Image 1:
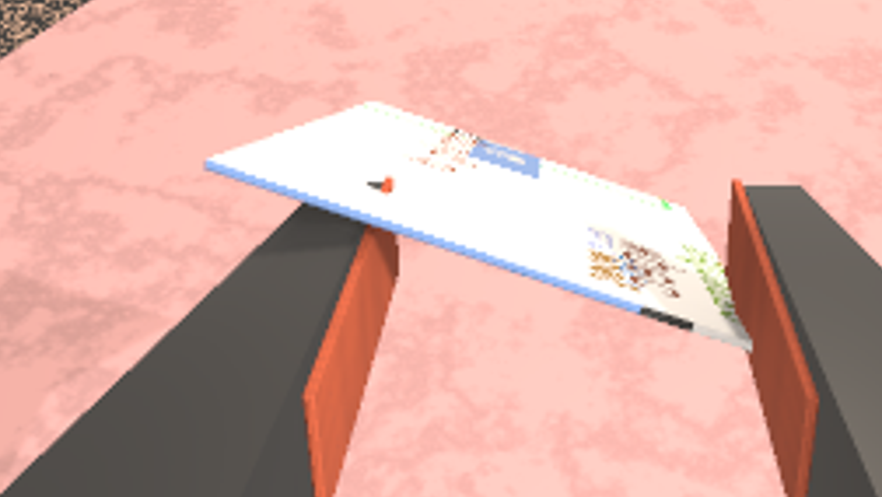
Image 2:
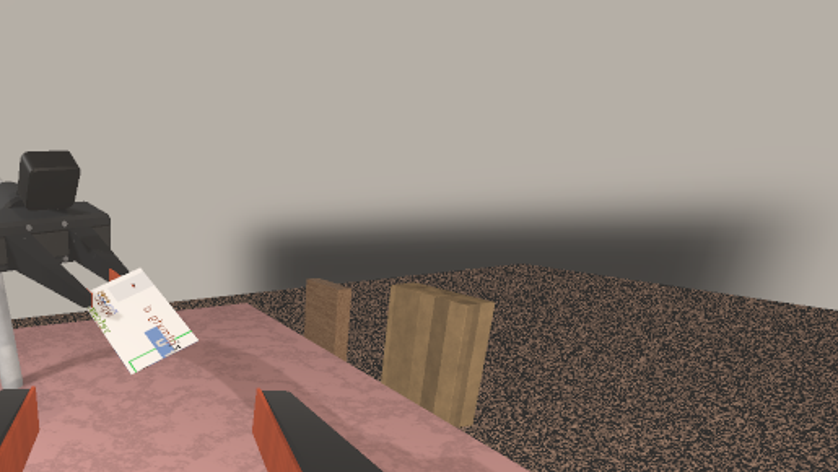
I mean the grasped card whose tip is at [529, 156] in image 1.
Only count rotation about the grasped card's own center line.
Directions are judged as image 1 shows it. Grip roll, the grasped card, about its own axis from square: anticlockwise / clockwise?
Clockwise
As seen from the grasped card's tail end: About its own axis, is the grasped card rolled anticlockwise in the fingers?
No
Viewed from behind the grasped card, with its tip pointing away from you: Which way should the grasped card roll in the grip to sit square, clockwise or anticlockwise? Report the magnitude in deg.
Anticlockwise, 19°
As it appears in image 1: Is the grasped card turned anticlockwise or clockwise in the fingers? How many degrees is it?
Clockwise, 19°
